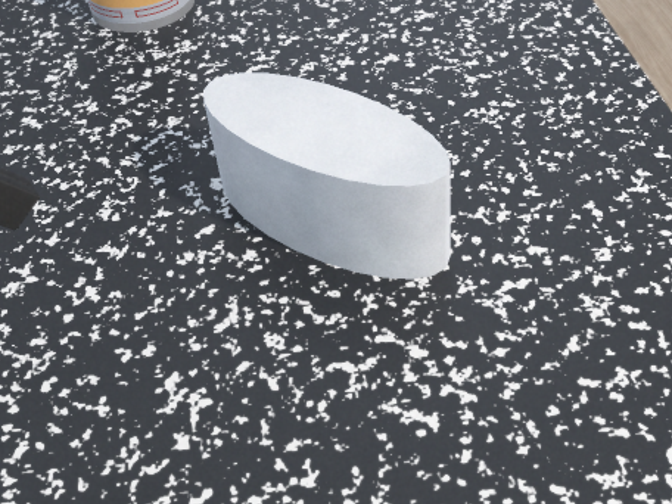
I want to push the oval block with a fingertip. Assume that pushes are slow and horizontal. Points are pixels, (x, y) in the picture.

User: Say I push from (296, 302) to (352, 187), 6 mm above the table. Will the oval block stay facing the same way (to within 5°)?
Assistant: No.
